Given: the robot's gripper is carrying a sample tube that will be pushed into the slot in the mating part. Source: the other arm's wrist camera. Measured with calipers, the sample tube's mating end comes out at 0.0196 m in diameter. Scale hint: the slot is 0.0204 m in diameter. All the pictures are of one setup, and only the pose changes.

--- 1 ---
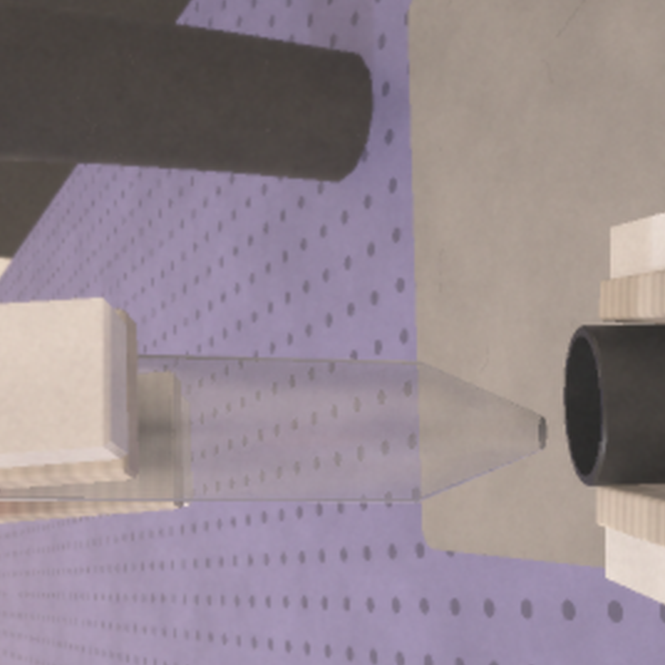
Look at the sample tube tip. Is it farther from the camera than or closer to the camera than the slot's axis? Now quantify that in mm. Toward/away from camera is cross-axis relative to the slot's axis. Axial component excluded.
closer, 3.0 mm
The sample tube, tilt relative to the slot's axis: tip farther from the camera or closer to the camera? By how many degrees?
farther, 2°
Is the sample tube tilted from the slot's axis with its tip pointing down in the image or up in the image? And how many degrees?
down, 3°
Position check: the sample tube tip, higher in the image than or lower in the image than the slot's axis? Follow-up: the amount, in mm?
lower, 3.7 mm
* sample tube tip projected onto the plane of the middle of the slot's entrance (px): [588, 431]
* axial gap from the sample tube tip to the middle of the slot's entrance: 6.6 mm

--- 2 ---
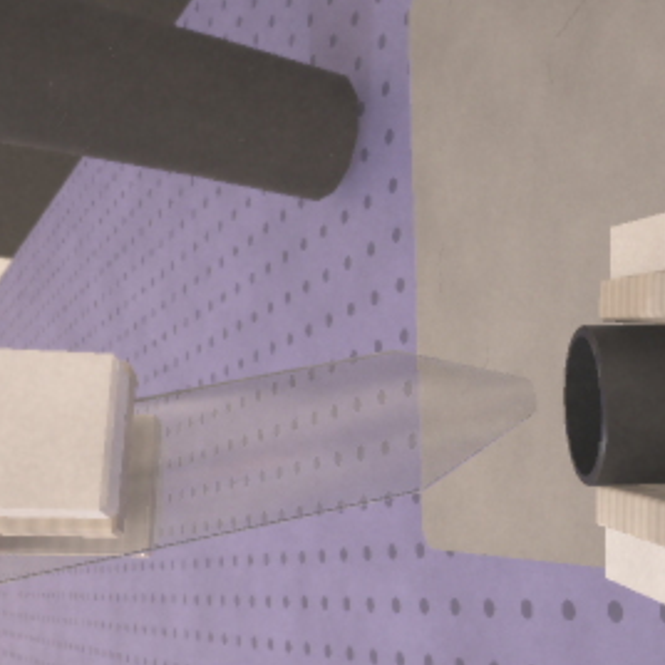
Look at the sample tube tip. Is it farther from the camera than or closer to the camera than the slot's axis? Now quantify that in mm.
closer, 6.5 mm
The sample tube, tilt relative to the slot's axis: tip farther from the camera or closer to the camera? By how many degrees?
farther, 4°
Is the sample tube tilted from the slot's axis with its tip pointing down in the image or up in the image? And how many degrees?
up, 10°
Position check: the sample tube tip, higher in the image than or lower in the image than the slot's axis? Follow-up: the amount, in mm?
higher, 1.7 mm
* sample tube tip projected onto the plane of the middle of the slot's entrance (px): [593, 393]
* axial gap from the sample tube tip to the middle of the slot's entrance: 8.8 mm

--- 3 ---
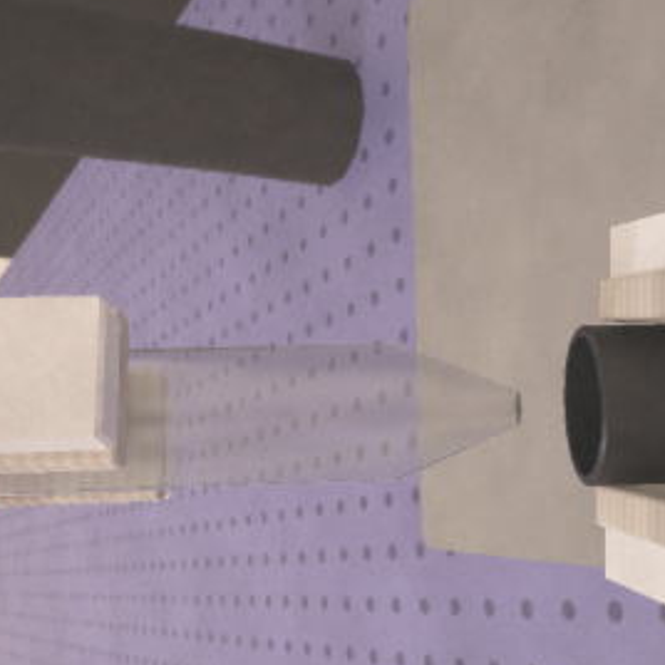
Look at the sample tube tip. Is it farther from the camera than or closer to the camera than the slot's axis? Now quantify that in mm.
0.0 mm
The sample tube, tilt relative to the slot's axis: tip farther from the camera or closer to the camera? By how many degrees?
0°
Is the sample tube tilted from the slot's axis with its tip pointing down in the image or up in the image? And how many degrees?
0°
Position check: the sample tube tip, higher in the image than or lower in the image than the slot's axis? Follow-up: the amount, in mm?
0.0 mm
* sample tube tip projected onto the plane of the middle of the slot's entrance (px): [582, 405]
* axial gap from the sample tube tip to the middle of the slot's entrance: 9.4 mm

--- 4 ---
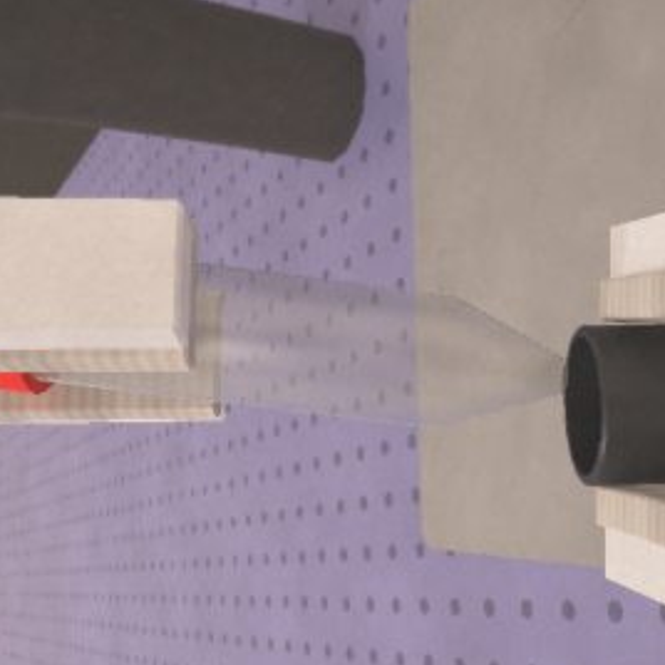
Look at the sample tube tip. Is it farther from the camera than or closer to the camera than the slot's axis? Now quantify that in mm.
farther, 1.6 mm
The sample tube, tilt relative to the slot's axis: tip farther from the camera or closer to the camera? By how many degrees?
closer, 3°
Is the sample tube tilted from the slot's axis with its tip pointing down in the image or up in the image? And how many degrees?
down, 9°
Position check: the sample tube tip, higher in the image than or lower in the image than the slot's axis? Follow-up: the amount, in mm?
higher, 4.3 mm
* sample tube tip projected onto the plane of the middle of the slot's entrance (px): [578, 376]
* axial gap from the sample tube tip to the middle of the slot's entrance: 2.0 mm

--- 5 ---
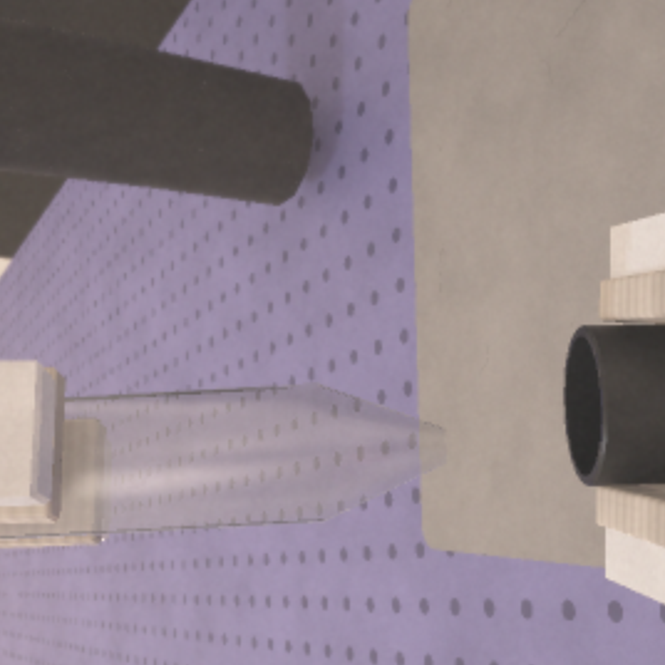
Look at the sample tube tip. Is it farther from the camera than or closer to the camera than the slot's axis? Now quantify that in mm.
closer, 2.1 mm
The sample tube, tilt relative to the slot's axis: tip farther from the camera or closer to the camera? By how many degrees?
closer, 8°
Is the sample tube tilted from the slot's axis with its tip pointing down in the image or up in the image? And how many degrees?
up, 1°
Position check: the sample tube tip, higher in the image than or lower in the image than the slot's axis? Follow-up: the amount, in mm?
lower, 5.0 mm
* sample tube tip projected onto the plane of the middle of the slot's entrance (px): [587, 440]
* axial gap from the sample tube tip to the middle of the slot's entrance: 20.4 mm

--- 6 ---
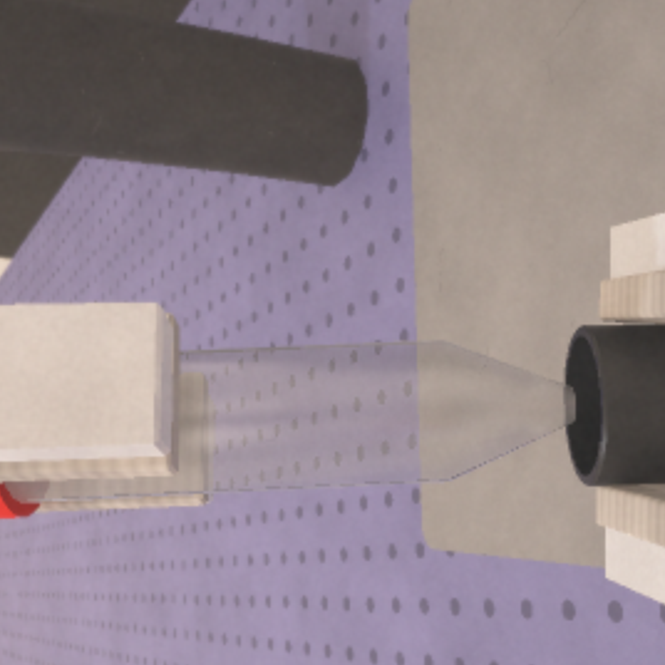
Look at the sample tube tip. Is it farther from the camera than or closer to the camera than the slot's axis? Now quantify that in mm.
closer, 6.3 mm
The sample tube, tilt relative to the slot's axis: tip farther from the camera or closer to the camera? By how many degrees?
closer, 4°
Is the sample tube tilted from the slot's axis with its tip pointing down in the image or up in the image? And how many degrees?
up, 1°
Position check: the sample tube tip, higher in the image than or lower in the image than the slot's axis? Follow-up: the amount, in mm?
higher, 0.2 mm
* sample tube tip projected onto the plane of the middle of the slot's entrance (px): [593, 404]
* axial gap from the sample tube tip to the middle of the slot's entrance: 3.0 mm

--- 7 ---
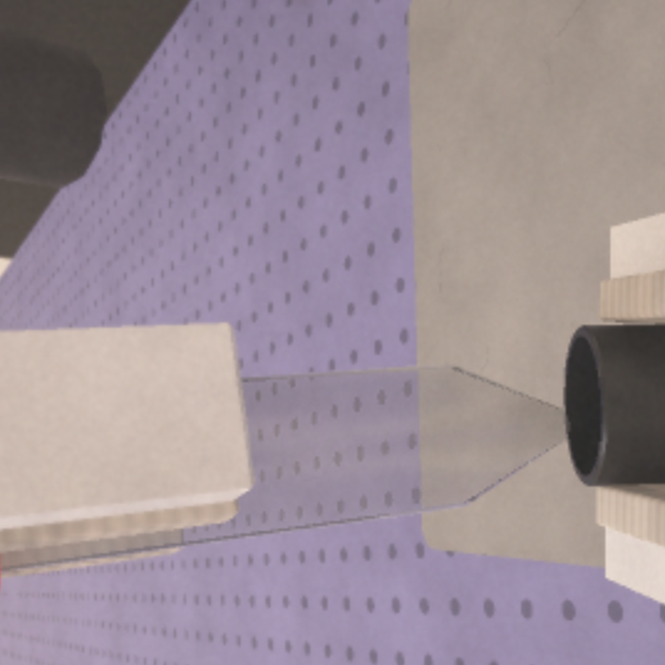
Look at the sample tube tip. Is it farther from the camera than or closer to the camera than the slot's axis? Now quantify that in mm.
closer, 0.6 mm
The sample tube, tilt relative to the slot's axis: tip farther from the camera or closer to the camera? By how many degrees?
farther, 21°
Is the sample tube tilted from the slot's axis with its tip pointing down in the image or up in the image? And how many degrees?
up, 3°
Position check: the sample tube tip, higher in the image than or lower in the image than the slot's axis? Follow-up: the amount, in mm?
lower, 2.6 mm
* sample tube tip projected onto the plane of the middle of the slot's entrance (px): [583, 423]
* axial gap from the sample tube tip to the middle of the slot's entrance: 3.6 mm

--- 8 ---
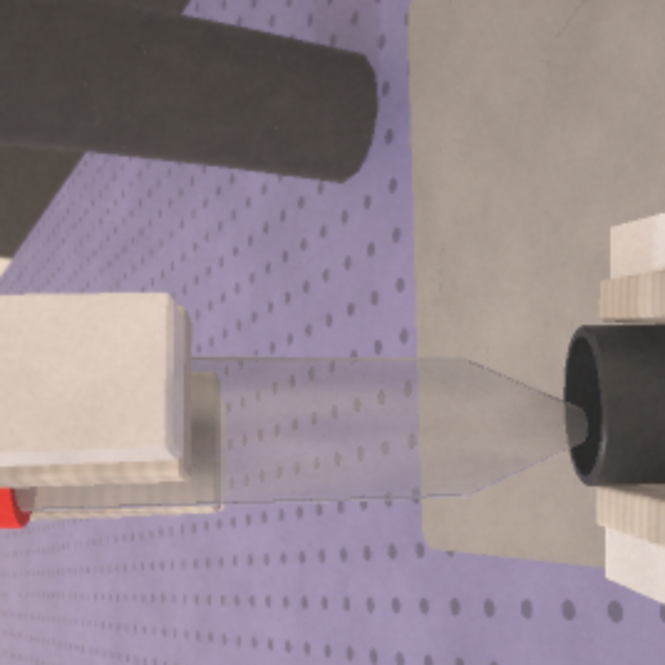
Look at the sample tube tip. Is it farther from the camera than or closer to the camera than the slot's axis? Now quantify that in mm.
closer, 0.8 mm
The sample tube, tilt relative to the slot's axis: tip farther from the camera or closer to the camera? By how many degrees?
farther, 8°
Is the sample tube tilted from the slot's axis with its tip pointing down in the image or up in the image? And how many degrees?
down, 1°
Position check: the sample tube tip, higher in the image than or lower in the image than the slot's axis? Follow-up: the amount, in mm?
lower, 2.8 mm
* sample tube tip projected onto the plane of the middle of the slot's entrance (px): [584, 425]
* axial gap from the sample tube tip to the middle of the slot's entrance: 0.5 mm
